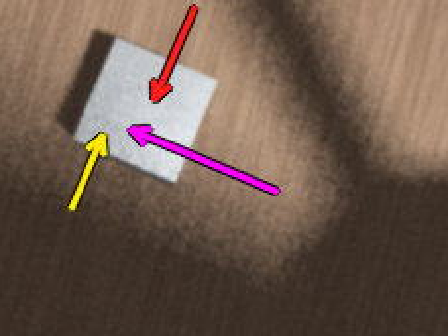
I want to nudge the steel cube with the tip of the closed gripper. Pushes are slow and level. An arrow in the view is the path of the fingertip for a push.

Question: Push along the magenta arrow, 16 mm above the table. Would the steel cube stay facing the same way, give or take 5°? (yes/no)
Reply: no
